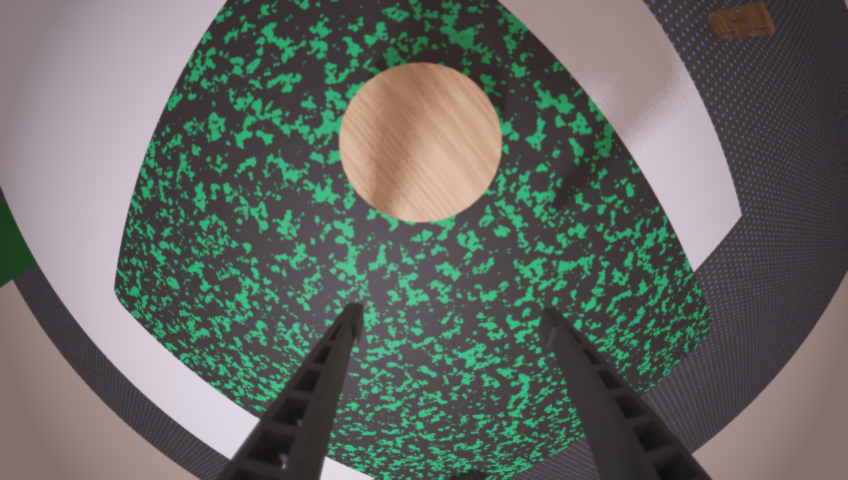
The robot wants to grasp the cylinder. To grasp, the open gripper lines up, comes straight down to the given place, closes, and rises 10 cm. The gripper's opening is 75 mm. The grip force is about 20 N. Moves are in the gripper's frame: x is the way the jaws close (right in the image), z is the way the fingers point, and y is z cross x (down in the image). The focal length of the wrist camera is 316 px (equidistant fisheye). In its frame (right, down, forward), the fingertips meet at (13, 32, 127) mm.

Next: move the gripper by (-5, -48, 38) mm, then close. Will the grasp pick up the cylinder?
No

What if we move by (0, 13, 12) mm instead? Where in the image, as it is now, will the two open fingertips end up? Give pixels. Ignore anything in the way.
(370, 321) and (527, 325)

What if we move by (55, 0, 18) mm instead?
(488, 295) and (620, 294)

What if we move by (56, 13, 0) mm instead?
(492, 340) and (630, 332)

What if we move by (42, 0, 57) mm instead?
(455, 259) and (573, 262)

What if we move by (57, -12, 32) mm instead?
(491, 258) and (617, 261)

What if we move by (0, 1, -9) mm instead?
(360, 328) and (545, 331)

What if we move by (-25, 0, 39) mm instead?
(330, 268) and (471, 274)

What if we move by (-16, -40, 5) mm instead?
(322, 216) and (517, 223)
